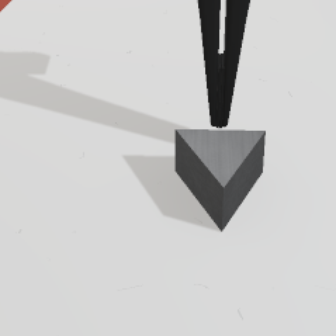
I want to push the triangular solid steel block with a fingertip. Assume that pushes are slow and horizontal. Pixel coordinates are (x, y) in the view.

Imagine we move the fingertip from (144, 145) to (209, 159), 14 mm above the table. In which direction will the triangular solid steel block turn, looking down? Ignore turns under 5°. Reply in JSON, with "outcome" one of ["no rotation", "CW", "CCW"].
{"outcome": "CW"}
